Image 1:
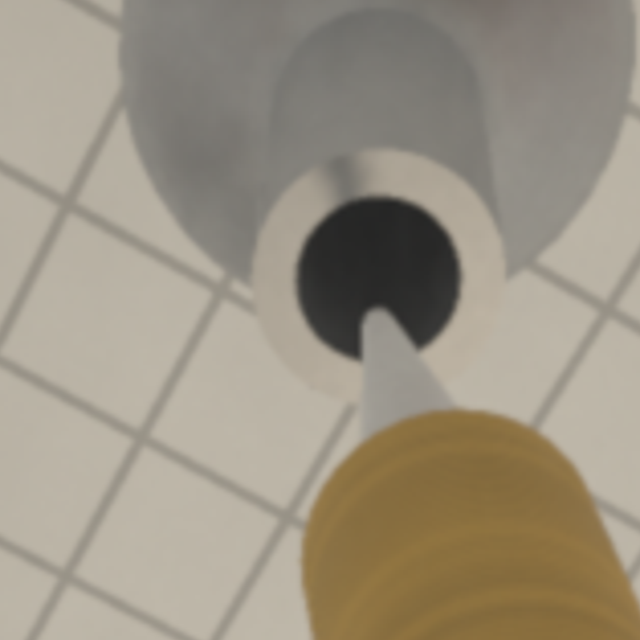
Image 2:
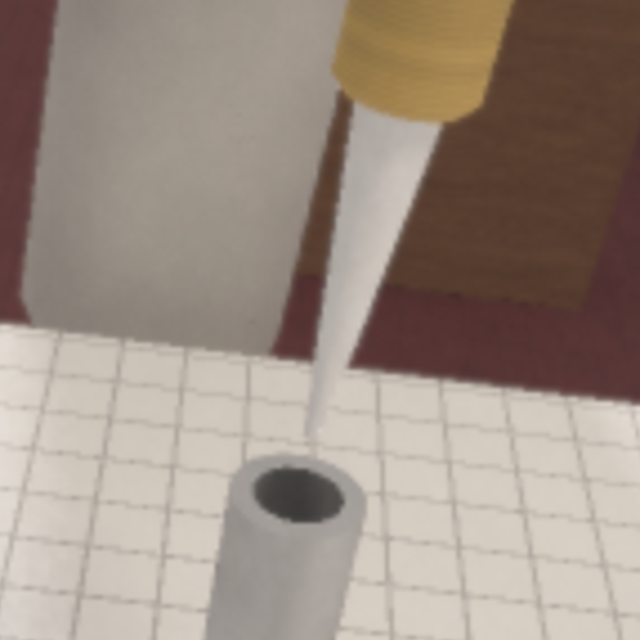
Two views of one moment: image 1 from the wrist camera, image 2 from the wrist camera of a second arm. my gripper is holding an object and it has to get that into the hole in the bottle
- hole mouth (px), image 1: x=378, y=280
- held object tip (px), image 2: x=310, y=435
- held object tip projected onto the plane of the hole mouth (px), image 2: x=298, y=495

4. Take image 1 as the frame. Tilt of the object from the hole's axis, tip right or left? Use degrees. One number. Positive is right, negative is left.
-5

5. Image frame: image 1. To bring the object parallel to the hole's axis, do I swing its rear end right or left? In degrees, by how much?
5° left

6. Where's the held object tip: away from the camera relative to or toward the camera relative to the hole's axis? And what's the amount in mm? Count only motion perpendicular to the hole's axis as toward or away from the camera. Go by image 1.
0.1 mm away
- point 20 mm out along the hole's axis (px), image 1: x=379, y=439
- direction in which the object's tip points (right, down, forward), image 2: [-0.16, 0.78, 0.61]
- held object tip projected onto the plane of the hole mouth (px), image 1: x=378, y=283
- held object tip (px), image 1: x=378, y=324
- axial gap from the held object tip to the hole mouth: 5.8 mm
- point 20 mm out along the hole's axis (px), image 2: x=343, y=268
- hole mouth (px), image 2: x=298, y=494

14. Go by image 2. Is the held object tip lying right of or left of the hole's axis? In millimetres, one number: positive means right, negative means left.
+0.1
